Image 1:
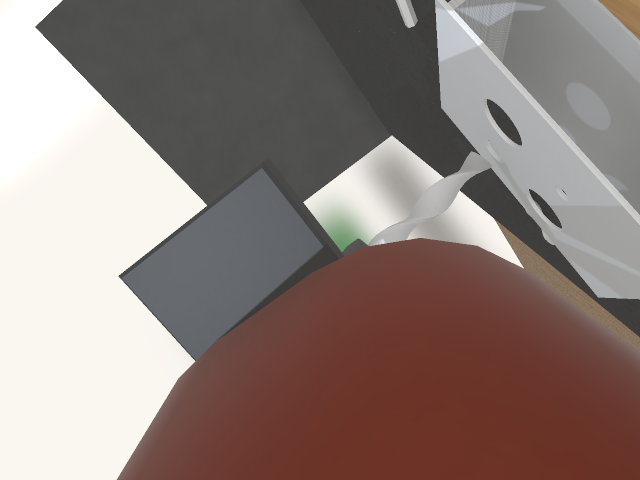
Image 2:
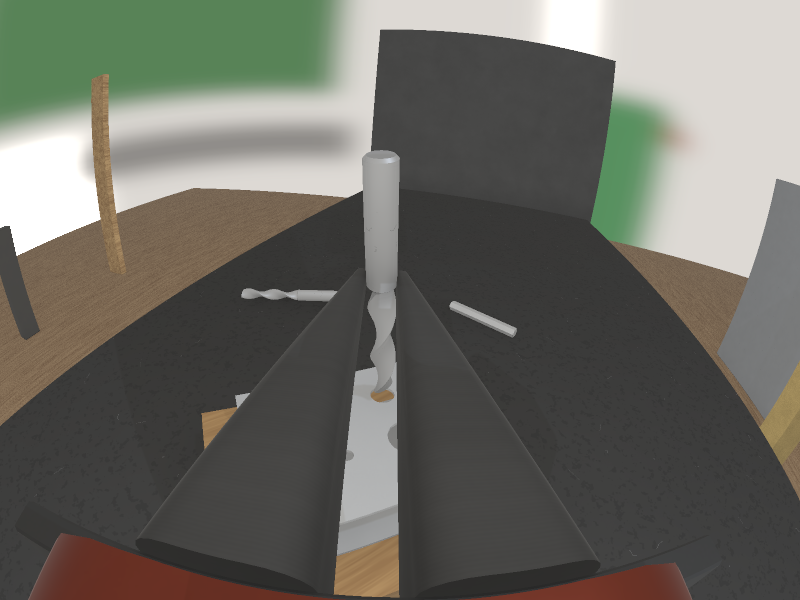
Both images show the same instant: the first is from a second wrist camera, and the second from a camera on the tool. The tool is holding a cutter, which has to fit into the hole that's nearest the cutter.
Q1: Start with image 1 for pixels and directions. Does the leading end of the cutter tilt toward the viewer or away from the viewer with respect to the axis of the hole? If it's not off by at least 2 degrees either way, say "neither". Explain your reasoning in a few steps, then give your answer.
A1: If it were straight, the cutter would be seen about 78° from end-on
It's seen about 67° from end-on
Its tail end leans 78 - 67 = 11° toward the viewer, so its leading end points away from the viewer
=> away
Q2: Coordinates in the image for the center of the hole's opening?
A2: [493, 150]
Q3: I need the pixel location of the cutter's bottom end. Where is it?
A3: [481, 159]
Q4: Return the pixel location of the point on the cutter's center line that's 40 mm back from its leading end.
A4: [406, 227]
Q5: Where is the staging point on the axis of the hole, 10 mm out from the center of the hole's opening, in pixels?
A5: [472, 166]
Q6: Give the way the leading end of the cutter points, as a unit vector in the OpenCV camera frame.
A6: [0.74, -0.67, 0.03]
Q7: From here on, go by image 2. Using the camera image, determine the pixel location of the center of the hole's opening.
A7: [382, 394]
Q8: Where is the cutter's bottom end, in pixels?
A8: [383, 385]
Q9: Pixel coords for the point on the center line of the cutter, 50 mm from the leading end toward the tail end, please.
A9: [382, 306]
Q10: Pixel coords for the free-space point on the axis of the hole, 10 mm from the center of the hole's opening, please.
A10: [383, 378]
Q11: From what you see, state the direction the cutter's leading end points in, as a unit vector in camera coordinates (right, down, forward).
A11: [-0.02, 0.77, 0.64]
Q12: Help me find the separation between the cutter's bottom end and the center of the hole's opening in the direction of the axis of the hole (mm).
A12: 5.7 mm
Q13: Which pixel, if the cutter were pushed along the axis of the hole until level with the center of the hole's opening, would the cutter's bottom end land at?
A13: [382, 394]
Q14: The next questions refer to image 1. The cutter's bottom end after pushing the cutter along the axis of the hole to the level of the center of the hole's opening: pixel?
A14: [493, 150]
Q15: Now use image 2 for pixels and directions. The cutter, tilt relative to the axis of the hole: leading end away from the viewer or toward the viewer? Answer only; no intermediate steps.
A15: away
